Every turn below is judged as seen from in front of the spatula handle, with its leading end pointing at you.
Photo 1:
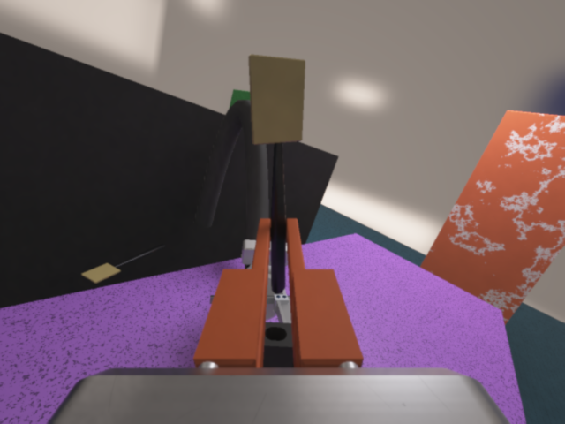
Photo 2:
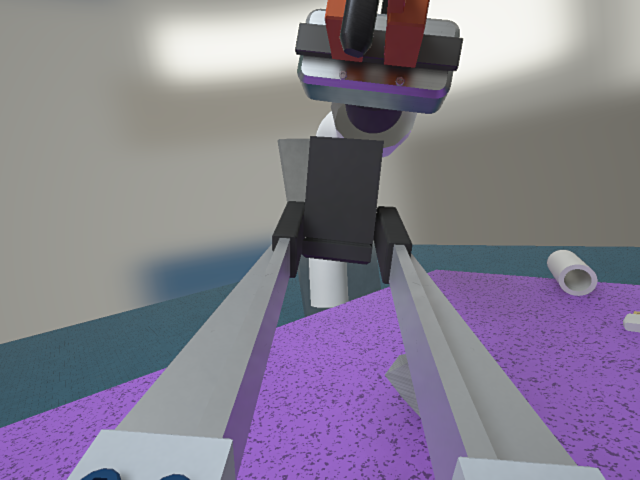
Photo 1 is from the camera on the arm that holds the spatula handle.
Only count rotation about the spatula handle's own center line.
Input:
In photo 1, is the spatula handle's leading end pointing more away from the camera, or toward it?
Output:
Away
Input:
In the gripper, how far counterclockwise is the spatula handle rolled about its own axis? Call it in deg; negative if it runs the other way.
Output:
-28
